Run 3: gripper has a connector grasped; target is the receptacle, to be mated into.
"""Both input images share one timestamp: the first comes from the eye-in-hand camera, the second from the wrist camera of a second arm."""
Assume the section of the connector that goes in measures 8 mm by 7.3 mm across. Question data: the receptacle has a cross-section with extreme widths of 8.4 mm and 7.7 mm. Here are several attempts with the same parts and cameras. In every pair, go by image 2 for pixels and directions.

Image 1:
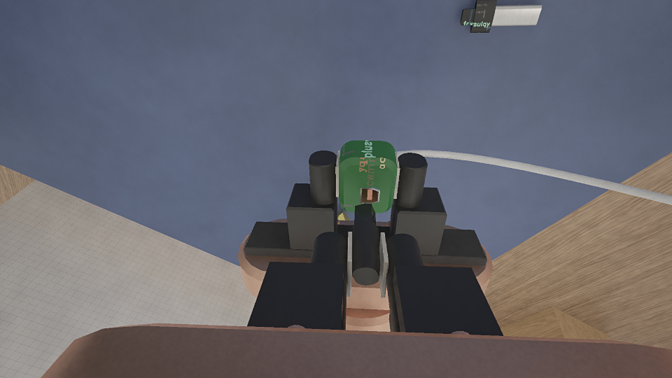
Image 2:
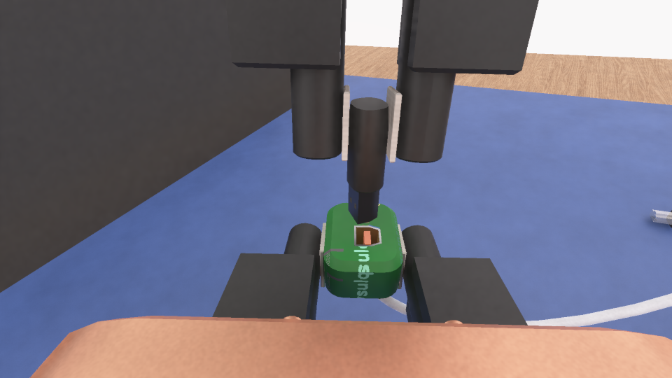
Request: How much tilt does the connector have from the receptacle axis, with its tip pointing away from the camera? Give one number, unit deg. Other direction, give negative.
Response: -3
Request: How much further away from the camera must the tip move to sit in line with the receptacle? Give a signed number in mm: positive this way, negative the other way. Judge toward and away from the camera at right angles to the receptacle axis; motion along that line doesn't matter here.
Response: 0.3
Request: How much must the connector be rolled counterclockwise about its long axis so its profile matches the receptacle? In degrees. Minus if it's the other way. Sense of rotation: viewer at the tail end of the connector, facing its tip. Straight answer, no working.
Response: -22
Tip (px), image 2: [363, 215]

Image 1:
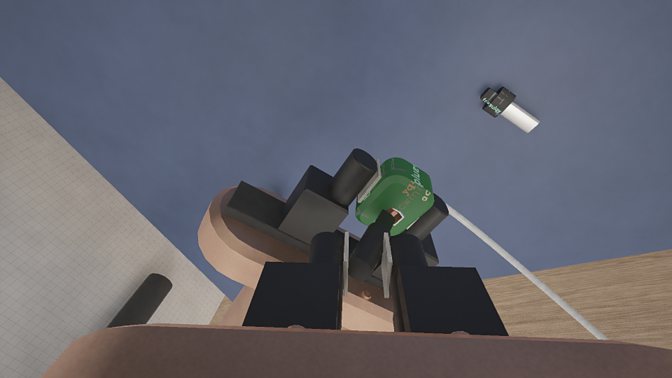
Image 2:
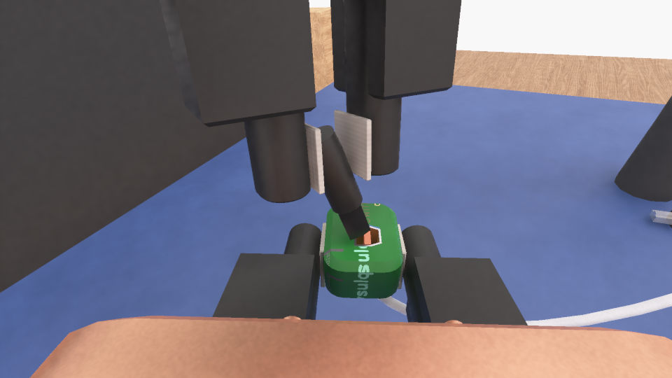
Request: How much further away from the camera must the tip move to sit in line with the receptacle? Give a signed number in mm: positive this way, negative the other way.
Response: 0.4
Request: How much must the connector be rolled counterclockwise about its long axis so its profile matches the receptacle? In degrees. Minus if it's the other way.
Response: -11
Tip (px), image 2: [358, 229]
